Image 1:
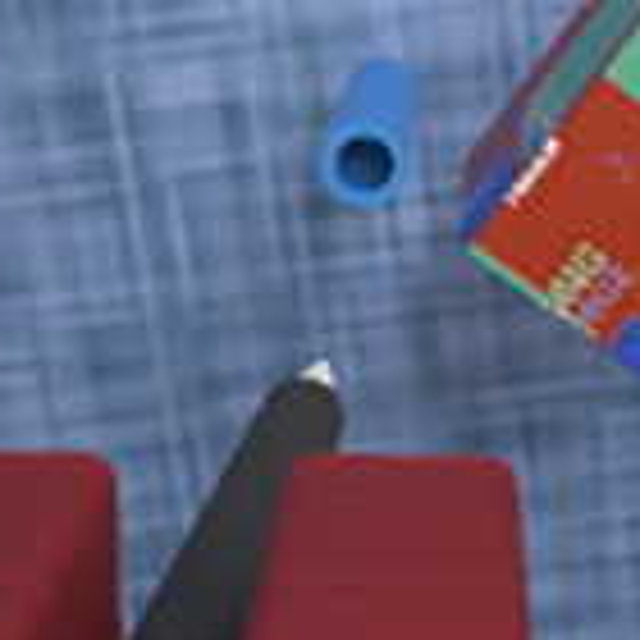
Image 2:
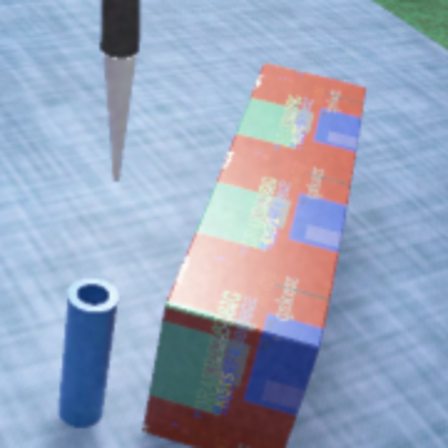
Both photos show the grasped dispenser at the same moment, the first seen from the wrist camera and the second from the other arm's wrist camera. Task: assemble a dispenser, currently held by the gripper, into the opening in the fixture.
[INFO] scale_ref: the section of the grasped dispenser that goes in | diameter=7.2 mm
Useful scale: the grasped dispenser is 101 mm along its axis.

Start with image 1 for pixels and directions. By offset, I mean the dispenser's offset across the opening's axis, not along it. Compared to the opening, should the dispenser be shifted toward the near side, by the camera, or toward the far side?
Toward the near side, 12.2 mm.

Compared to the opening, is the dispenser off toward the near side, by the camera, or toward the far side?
Toward the far side, 12.2 mm.

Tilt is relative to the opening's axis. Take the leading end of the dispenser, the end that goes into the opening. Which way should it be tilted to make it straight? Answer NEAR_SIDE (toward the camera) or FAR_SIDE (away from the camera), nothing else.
NEAR_SIDE

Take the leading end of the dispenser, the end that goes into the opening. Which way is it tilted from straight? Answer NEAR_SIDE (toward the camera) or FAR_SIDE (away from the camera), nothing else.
FAR_SIDE
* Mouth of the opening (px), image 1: [364, 164]
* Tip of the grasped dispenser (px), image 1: [322, 366]
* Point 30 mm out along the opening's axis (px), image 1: [348, 230]
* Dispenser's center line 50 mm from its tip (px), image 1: [280, 472]
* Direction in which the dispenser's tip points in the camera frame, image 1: [-0.04, 0.09, 1.00]
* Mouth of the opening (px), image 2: [93, 294]
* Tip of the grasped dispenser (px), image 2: [116, 180]
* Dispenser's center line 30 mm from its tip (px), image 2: [119, 49]
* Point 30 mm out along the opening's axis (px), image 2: [102, 201]
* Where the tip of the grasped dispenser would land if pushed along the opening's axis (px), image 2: [99, 326]
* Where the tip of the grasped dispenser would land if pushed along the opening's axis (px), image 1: [351, 241]

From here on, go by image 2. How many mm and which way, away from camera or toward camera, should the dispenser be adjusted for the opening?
12.0 mm away from the camera.

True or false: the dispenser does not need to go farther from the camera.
False

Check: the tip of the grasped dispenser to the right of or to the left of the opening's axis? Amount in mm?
Right, 2.6 mm
